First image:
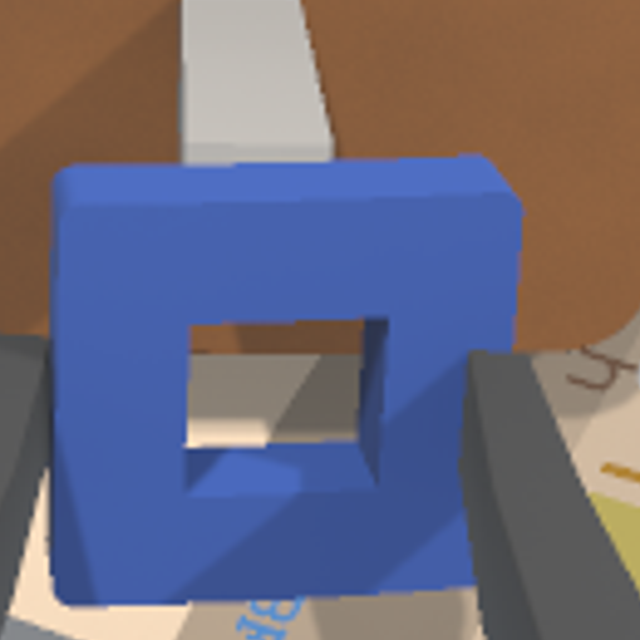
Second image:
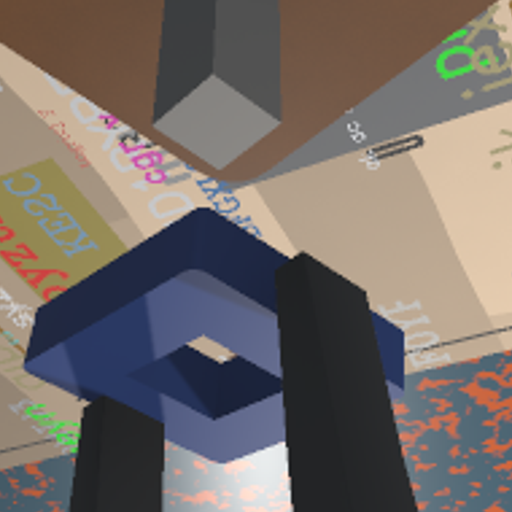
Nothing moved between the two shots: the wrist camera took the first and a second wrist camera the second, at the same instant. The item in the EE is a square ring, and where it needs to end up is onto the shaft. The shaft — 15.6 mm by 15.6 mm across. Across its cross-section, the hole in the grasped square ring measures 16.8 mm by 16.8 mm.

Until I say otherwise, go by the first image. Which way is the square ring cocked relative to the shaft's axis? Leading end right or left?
Left
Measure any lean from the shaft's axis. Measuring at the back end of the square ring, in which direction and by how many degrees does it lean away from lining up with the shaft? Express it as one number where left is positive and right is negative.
-6°
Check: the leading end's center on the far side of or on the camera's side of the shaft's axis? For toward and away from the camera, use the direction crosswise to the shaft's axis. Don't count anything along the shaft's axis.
Camera's side
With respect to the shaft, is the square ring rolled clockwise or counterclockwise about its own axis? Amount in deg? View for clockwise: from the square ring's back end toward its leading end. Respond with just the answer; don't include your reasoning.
0°
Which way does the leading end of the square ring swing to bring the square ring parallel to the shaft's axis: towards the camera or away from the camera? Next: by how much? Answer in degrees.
Away, 1°
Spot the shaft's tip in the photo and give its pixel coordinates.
(256,212)
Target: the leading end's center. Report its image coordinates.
(268,362)
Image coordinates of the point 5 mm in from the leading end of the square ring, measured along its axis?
(277,385)
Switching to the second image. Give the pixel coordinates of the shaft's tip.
(216,124)
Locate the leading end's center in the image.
(216,321)
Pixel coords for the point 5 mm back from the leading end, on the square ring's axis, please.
(213,351)
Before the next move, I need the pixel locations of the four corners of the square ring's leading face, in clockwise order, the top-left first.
(31,310), (203,201), (410,332), (226,411)
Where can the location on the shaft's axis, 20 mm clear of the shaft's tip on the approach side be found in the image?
(212,210)
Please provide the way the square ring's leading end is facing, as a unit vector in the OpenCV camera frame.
[0.11, -0.81, 0.58]
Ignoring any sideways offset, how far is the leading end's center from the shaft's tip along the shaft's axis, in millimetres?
41.6 mm
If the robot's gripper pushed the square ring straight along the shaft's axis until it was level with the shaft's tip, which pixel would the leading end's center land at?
(223,125)
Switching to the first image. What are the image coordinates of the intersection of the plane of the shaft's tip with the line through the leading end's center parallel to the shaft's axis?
(250,202)
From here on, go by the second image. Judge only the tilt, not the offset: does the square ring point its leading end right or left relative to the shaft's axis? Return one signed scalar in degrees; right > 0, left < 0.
4
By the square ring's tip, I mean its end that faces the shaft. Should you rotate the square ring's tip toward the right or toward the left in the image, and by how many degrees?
Toward the left, 4°
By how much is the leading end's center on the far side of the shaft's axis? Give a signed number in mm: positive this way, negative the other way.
0.2
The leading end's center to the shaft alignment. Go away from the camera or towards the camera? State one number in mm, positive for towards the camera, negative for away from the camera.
0.2
